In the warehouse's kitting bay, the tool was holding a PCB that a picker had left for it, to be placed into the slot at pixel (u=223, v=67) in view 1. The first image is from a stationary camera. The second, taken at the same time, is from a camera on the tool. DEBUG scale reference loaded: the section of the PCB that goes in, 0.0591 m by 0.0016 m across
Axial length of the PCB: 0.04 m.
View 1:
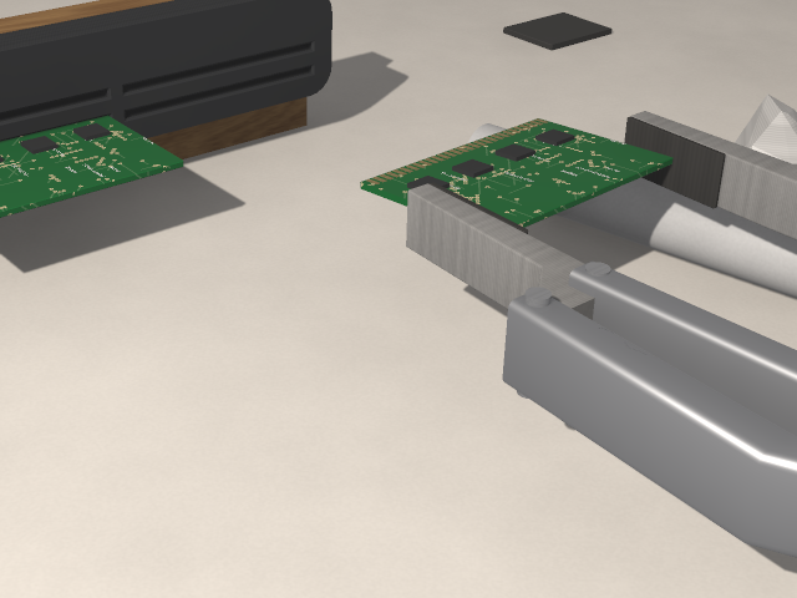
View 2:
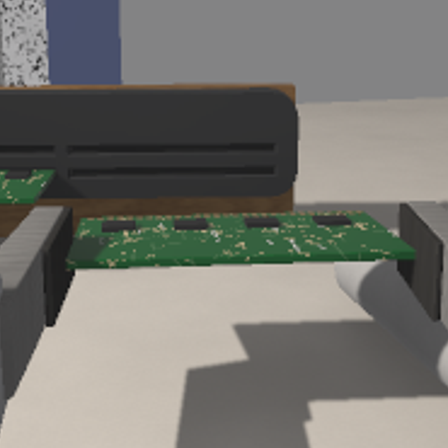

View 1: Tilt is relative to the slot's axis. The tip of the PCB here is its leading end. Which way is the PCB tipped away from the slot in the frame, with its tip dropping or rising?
dropping

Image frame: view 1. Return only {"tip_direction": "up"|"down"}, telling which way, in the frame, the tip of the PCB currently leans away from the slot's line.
{"tip_direction": "down"}

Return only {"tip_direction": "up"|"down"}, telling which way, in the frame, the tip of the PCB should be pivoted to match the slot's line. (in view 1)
{"tip_direction": "up"}

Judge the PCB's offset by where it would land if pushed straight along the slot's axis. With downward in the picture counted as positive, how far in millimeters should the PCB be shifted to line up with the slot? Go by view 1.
+6.0 mm

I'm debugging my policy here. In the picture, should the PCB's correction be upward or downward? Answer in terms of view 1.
Downward

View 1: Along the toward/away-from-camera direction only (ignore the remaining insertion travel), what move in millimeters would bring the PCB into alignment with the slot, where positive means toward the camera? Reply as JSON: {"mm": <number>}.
{"mm": 11.1}

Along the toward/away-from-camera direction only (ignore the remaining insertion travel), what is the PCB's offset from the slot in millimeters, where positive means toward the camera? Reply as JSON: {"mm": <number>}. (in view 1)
{"mm": -11.1}
